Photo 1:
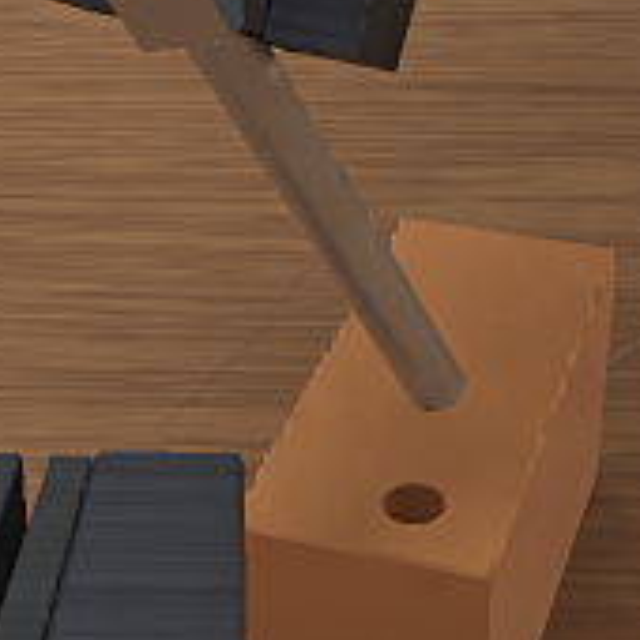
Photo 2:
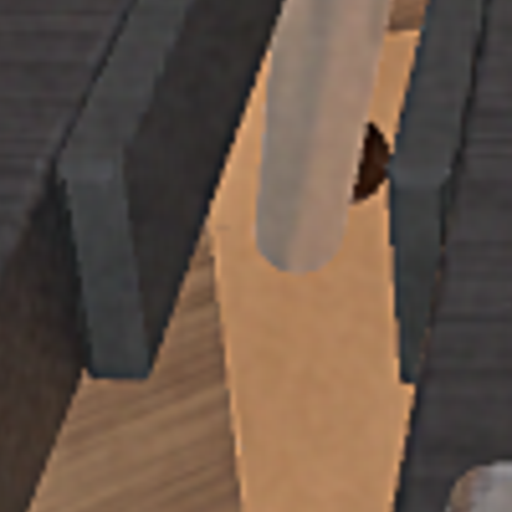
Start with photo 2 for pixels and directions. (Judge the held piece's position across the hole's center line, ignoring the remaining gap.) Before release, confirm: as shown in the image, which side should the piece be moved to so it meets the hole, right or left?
Right
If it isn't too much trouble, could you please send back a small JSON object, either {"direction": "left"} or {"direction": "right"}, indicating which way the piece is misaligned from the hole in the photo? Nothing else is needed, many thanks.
{"direction": "left"}
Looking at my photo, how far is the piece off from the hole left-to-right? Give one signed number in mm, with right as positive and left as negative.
-0.9 mm
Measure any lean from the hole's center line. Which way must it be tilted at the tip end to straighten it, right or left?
right
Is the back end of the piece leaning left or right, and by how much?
Right, 12°
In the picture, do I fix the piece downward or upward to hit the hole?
Fix it upward in the picture.
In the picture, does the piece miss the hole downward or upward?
It misses downward in the picture.
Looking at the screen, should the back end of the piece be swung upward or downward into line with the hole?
downward
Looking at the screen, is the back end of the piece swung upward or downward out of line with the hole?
upward
